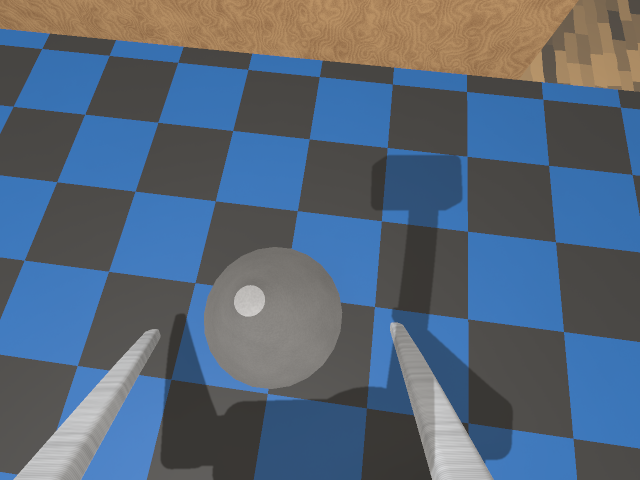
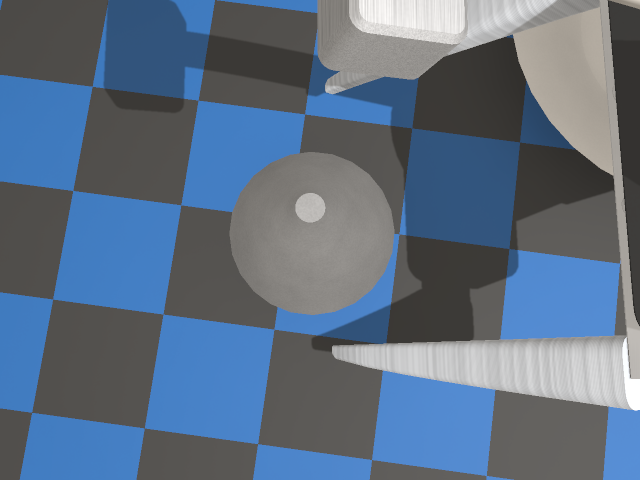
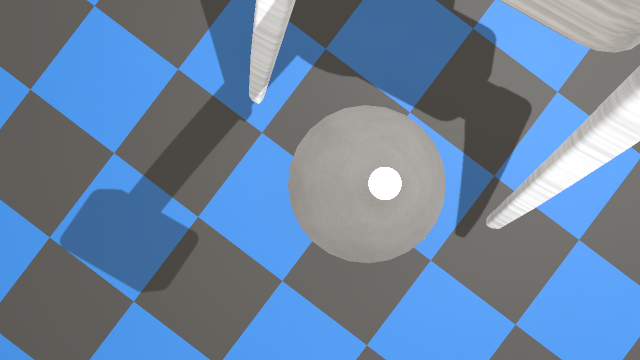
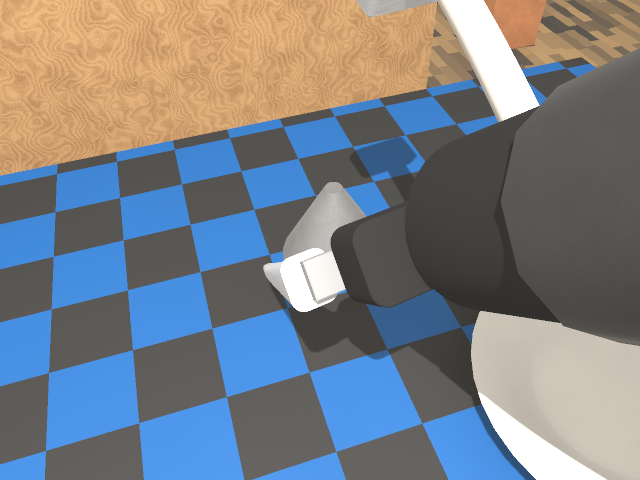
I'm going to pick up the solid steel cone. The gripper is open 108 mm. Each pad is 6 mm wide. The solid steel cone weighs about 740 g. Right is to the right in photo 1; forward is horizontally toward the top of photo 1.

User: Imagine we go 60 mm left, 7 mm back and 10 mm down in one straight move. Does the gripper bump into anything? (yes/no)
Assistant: yes
